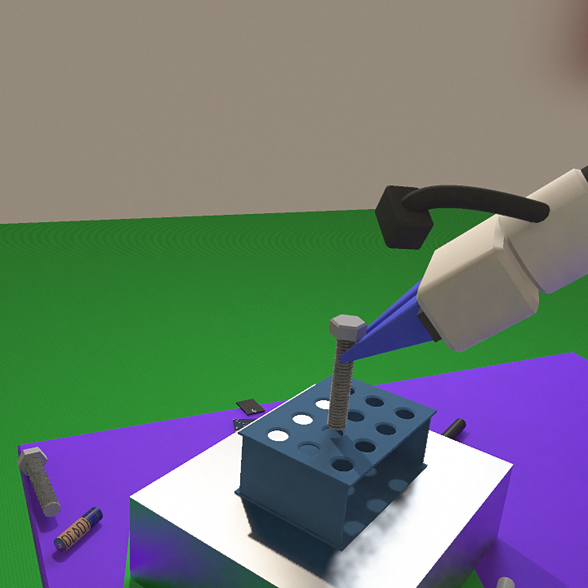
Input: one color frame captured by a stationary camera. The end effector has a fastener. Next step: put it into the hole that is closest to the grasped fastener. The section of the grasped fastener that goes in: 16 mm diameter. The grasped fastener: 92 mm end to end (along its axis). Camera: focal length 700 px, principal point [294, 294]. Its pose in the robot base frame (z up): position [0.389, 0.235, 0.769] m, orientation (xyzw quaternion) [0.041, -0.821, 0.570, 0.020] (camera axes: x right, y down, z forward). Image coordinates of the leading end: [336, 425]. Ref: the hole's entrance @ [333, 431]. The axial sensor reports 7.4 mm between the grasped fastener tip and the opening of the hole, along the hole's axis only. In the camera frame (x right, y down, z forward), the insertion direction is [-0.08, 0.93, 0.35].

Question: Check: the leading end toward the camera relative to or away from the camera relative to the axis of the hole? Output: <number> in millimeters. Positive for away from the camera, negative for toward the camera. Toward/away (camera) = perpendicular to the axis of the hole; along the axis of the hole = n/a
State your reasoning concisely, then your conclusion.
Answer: Leading end at [336, 425], hole at [333, 431]
Gap along the axis ≈ 7.4 mm
Pushed straight in, it lands at [335, 433]
Its miss has a component of 1.8 px toward the camera
Scale that way ≈ 0.65 px/mm
Offset = 1.8 / 0.65 = 2.8 mm
Answer: -2.8
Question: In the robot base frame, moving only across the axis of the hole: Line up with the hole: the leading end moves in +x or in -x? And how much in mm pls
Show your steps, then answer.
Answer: Move right ≈ -2.1 mm, along [-1.00, 0.07, 0.00]
Move away from the camera ≈ 2.7 mm, along [-0.07, -1.00, 0.00]
x: -2.1 × -1.0 + 2.7 × -0.07 = 1.9 mm
Answer: 1.9 mm +x
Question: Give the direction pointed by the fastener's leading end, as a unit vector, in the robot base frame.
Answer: [0.00, 0.00, -1.00]
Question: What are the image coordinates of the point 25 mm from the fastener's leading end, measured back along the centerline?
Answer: [339, 398]
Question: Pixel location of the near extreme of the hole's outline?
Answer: [332, 436]
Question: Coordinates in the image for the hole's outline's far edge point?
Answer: [333, 425]
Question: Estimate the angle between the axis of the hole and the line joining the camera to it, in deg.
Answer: 59
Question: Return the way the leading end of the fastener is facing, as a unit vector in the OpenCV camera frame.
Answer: [-0.08, 0.93, 0.35]
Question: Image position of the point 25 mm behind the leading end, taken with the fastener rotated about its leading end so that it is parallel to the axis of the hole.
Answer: [339, 398]
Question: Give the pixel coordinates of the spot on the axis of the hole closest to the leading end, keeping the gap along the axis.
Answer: [334, 423]
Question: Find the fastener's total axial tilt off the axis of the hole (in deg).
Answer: 0
